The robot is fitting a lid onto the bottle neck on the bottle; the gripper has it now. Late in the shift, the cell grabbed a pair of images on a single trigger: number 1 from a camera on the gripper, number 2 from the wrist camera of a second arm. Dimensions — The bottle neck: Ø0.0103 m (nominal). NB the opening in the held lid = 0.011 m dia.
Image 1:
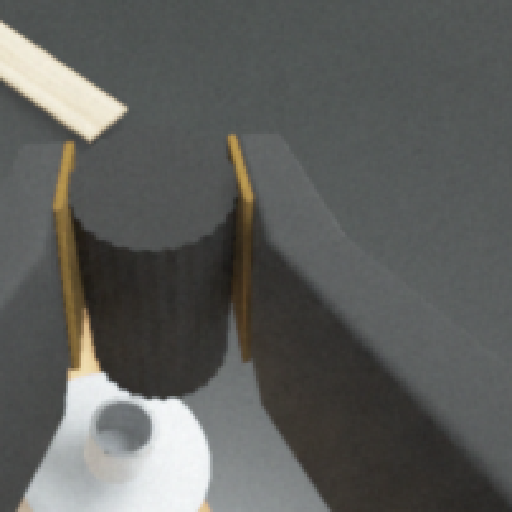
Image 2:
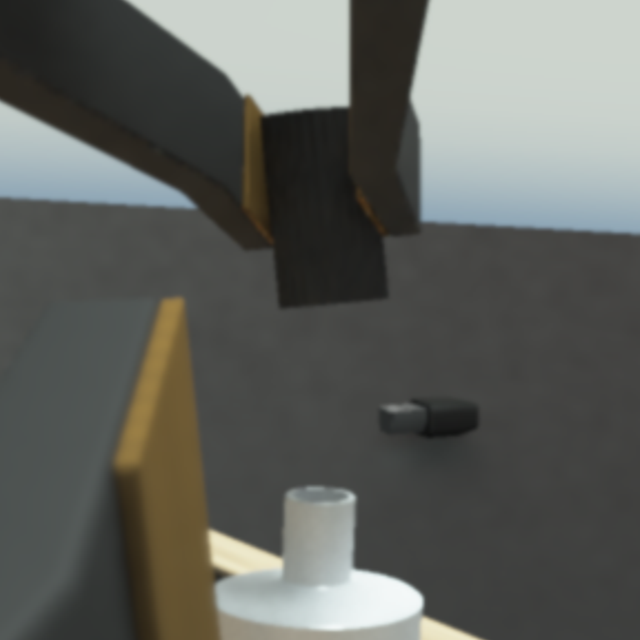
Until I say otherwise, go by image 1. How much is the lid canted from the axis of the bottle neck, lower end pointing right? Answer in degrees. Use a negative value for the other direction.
11.1
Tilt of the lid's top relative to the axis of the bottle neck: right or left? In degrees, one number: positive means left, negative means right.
11.1
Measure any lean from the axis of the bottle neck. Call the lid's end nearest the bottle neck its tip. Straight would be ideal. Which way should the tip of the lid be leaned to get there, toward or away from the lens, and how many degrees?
Away from the lens, 2.1°
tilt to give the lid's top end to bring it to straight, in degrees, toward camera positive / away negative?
+2.1°
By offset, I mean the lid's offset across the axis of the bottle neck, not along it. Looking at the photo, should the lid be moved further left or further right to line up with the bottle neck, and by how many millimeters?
Further left, 0.9 mm
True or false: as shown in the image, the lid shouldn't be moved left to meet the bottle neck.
False
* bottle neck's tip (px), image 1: [124, 426]
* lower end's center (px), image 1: [160, 342]
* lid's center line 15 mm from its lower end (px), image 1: [156, 266]
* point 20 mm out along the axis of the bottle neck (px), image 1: [142, 370]
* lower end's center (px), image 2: [334, 303]
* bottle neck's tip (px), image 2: [320, 495]
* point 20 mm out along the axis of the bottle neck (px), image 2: [326, 362]
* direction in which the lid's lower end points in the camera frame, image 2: [0.09, 0.99, 0.08]
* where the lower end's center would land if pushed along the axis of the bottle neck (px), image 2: [325, 496]
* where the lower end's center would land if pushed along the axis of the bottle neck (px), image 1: [130, 428]
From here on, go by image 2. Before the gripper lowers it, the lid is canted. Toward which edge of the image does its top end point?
Left
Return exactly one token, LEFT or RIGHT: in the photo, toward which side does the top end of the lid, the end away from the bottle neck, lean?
LEFT
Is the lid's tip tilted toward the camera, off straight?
Yes.
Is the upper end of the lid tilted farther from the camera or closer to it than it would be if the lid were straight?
farther
